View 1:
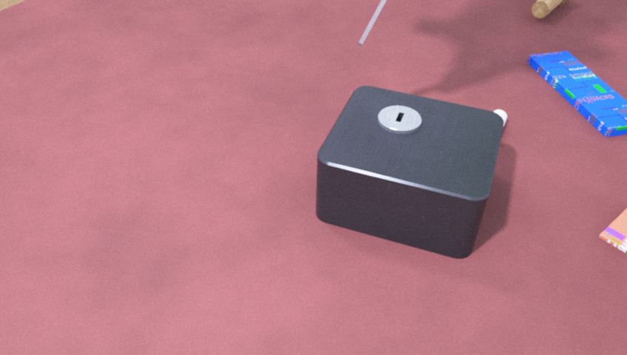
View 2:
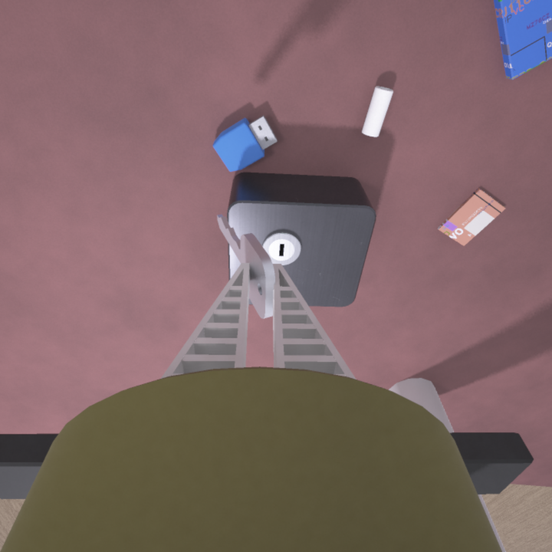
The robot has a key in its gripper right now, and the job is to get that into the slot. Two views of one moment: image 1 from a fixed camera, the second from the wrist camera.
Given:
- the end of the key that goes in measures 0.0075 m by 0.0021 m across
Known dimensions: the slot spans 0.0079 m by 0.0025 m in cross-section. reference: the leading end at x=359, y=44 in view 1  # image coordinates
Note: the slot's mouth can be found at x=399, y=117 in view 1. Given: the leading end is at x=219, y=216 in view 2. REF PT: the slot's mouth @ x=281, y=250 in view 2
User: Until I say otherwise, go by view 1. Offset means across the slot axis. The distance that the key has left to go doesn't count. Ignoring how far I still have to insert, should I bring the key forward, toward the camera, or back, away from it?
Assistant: I should bring it forward.

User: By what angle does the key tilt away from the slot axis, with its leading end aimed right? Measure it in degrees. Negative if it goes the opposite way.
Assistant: -22
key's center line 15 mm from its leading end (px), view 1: x=373, y=20
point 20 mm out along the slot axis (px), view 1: x=405, y=80
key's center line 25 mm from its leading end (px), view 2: x=237, y=245
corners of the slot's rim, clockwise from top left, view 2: x=279, y=243, x=284, y=243, x=283, y=256, x=278, y=256
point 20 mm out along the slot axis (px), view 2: x=283, y=273
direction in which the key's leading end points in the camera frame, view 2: [-0.39, -0.56, 0.73]
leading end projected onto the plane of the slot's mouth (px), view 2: x=223, y=198
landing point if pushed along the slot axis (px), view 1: x=357, y=76
